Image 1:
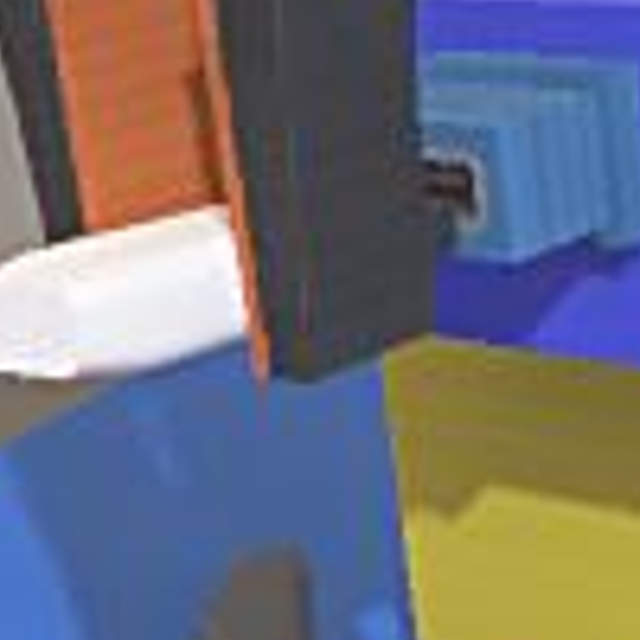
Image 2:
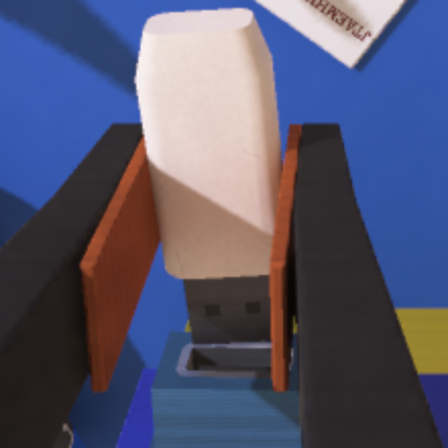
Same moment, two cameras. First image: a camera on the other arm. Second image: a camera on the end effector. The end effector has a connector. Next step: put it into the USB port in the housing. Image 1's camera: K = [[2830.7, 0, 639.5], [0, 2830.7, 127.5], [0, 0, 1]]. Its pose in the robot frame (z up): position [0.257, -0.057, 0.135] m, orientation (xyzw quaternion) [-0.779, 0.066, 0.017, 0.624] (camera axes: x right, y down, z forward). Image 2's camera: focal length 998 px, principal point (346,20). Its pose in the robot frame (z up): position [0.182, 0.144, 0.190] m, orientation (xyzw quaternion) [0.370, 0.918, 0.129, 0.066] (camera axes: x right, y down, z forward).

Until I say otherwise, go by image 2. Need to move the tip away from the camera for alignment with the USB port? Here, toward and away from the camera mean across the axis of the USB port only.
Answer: No
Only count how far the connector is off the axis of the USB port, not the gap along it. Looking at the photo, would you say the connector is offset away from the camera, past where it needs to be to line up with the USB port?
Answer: Yes
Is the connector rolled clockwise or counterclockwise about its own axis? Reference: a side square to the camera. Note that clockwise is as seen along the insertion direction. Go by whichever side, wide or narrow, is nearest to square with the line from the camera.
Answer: Clockwise
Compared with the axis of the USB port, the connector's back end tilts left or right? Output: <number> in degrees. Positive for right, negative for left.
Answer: -4
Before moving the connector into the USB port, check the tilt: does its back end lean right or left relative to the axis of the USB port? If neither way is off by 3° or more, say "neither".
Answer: Left
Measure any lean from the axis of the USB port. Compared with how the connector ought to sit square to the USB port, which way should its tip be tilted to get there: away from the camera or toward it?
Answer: Toward it
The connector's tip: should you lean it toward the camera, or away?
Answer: toward
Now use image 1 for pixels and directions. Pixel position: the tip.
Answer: (407,221)
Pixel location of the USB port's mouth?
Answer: (423,187)
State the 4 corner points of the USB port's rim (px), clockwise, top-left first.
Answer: (370,155), (471,164), (478,220), (377,209)
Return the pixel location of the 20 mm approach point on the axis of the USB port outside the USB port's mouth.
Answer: (259,247)
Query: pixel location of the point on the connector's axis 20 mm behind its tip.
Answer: (250,265)
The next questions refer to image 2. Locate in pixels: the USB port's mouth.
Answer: (235,359)
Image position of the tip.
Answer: (239,333)
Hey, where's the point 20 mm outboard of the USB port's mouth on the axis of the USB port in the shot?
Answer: (230,223)
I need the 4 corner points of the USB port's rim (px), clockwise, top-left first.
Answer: (191,347), (284,348), (281,372), (184,370)
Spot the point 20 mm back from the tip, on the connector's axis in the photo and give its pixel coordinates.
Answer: (222,205)
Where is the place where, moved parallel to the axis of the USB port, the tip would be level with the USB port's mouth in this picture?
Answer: (239,348)
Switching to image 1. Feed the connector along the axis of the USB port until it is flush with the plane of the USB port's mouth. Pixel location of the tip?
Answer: (425,214)
